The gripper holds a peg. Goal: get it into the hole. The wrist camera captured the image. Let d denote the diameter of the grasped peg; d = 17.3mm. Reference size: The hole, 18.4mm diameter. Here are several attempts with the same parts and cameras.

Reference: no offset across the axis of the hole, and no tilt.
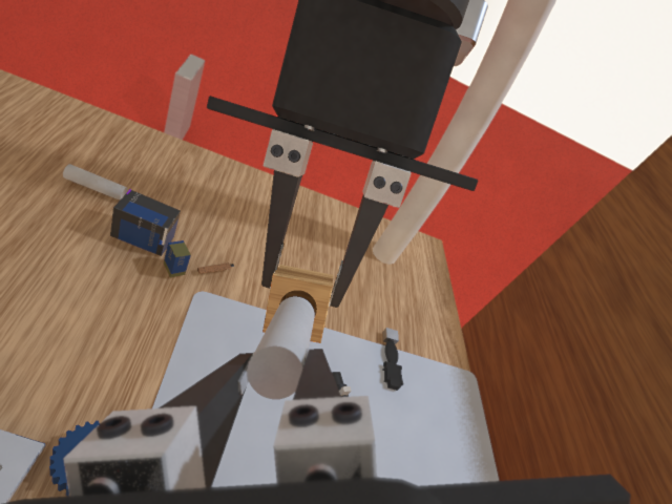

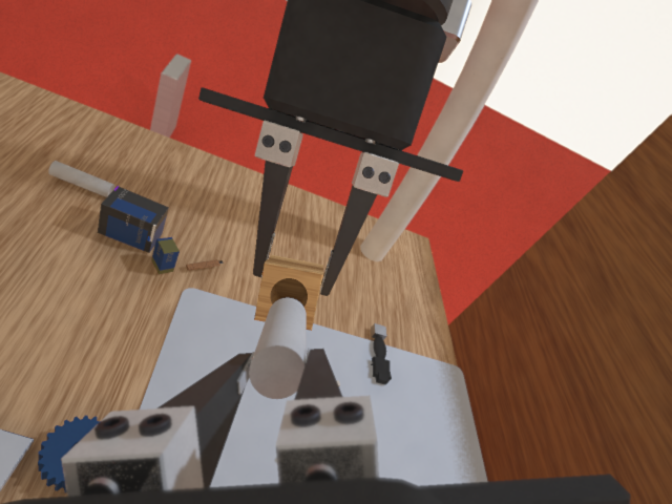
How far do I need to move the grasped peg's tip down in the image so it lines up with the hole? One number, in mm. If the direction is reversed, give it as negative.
-5.3
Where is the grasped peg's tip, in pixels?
x=287, y=316
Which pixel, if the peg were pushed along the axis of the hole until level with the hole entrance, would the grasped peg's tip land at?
x=290, y=307

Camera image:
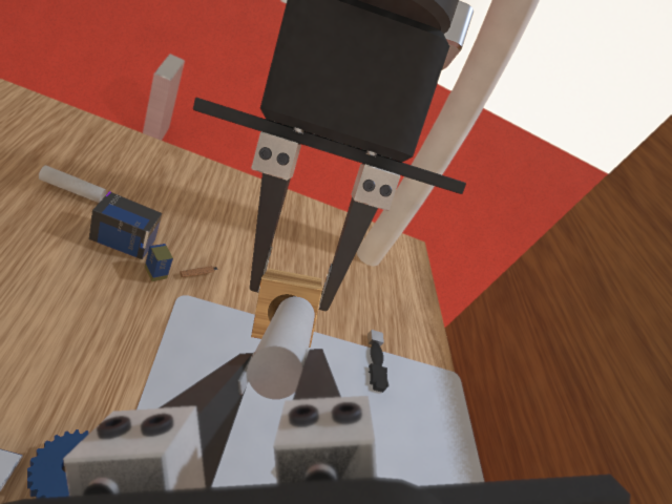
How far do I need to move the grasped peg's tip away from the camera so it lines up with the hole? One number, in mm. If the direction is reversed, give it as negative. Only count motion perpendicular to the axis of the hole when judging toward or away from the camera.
+2.4
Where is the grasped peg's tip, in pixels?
x=295, y=315
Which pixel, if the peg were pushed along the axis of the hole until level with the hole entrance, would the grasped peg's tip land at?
x=296, y=310

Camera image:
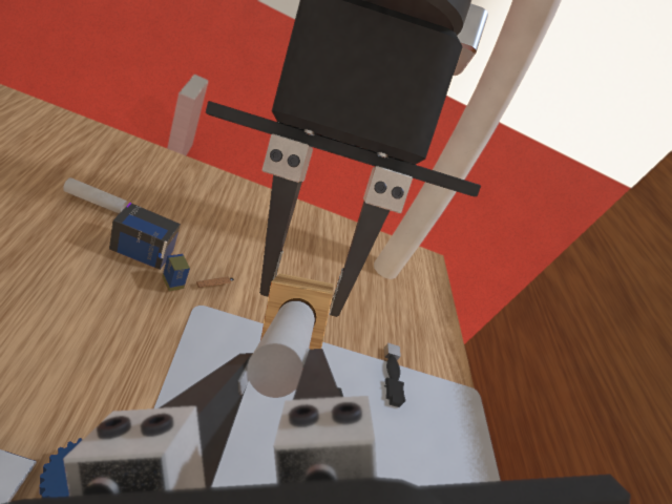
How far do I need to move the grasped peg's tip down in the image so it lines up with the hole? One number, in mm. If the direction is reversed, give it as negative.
+0.1
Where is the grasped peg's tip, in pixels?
x=295, y=319
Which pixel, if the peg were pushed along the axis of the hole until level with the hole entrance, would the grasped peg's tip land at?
x=296, y=317

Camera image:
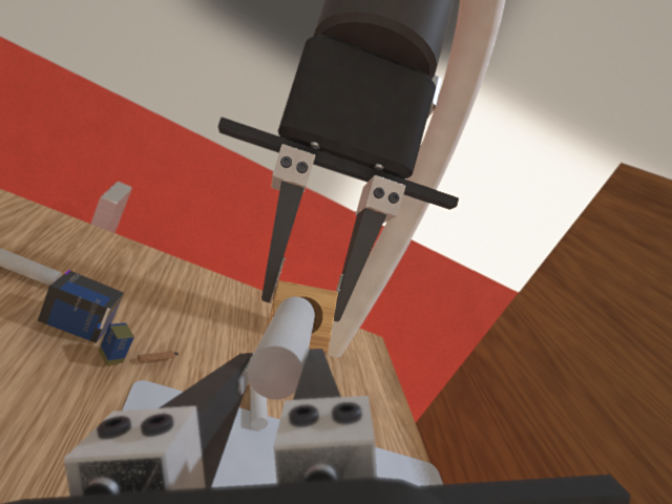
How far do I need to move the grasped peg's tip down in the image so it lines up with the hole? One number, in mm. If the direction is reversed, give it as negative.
+0.2
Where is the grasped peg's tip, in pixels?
x=295, y=315
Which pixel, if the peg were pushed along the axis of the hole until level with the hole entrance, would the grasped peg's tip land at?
x=294, y=315
